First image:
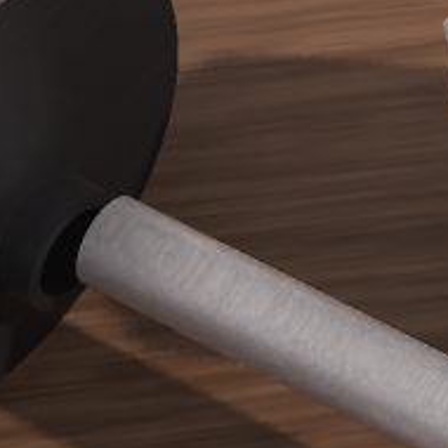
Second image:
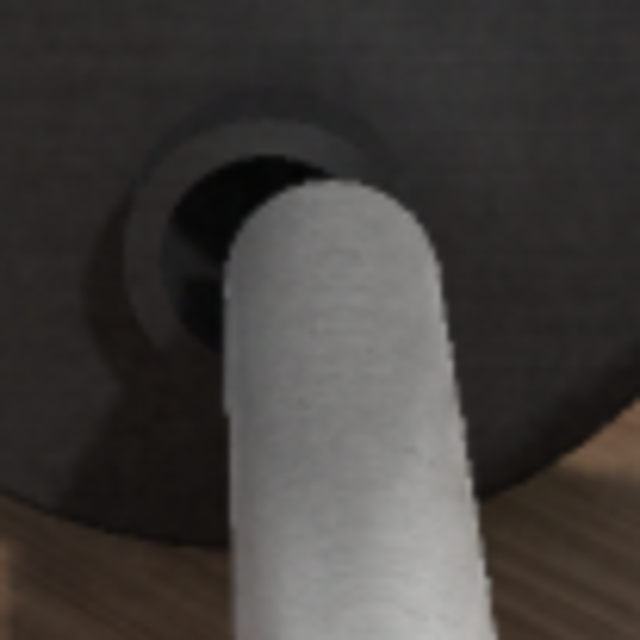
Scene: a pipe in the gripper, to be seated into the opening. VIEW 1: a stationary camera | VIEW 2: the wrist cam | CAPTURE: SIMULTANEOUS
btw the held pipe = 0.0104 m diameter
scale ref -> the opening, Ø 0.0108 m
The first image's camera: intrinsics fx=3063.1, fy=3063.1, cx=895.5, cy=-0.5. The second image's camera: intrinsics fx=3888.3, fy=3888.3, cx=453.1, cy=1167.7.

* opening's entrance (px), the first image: x=74, y=252
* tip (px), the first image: x=106, y=239
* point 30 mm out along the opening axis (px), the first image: x=300, y=385
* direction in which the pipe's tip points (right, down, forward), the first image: [-0.89, -0.40, 0.24]
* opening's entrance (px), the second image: x=270, y=263
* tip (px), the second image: x=331, y=285
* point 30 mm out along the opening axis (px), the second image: x=242, y=511
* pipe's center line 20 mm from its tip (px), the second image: x=346, y=445
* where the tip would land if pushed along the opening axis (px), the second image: x=332, y=272
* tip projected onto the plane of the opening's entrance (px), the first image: x=93, y=232
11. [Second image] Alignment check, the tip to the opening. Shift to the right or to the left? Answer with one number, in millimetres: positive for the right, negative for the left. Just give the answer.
-3.1
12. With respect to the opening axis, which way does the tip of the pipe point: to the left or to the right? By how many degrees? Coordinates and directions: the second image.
3° left
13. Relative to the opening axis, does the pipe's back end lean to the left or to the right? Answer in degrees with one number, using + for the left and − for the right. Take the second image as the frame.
-3
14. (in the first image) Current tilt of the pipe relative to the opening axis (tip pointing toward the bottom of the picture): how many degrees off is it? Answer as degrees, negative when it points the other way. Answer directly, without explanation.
3
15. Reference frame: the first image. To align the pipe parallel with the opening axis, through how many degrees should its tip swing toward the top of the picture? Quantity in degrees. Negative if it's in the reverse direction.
3
